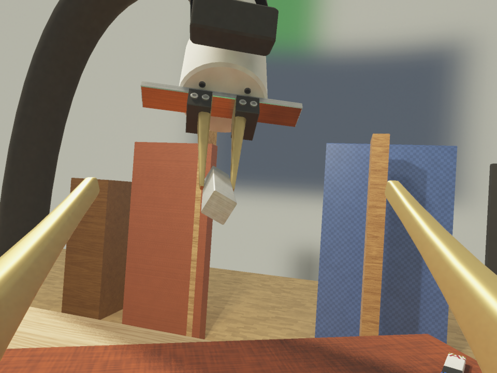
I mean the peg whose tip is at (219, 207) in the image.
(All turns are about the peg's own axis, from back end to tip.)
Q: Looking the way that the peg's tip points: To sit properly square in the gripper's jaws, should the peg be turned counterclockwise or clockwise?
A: clockwise
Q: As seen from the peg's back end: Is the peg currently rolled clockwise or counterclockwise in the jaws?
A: counterclockwise
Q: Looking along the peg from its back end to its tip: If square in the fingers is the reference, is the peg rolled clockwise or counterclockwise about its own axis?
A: counterclockwise
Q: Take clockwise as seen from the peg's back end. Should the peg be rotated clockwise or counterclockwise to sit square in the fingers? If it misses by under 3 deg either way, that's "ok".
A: clockwise
